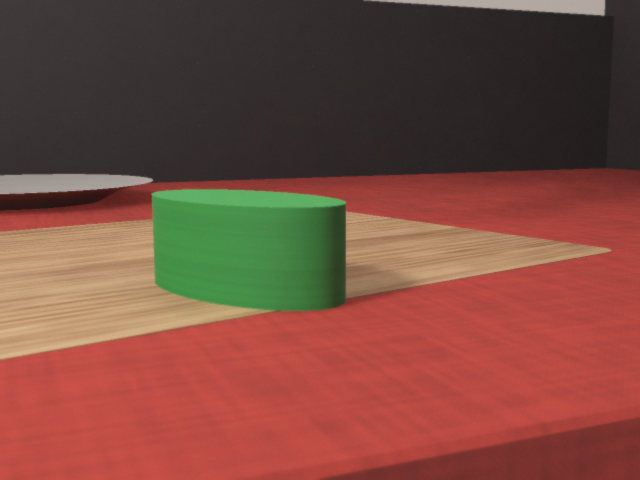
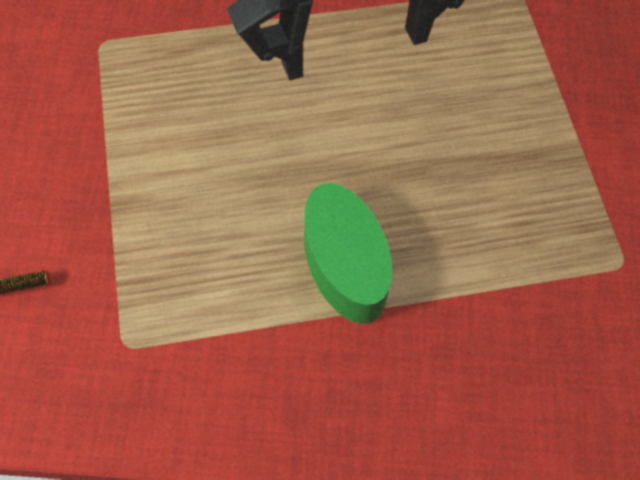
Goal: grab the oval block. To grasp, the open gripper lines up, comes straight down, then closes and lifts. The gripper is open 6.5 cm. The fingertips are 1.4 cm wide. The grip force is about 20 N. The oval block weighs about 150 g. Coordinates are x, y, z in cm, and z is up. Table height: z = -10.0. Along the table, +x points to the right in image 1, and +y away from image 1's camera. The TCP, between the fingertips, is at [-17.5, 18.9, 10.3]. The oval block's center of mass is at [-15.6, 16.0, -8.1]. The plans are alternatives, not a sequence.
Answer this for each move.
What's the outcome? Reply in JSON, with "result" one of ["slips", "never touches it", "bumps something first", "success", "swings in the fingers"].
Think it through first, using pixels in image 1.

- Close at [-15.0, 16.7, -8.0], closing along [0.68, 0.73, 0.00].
Open fingertips: [198, 246] and [312, 230]
Their height above the table: 2.0 cm
Way in: a finger hits the oval block at [207, 202].
Answer: {"result": "bumps something first"}

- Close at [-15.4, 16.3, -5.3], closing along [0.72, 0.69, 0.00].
Open fingertips: [180, 180] and [305, 172]
Their height above the table: 4.7 cm
Way in: clear.
Between the pads: nothing. They close 0.9 cm short of it.
Answer: {"result": "never touches it"}
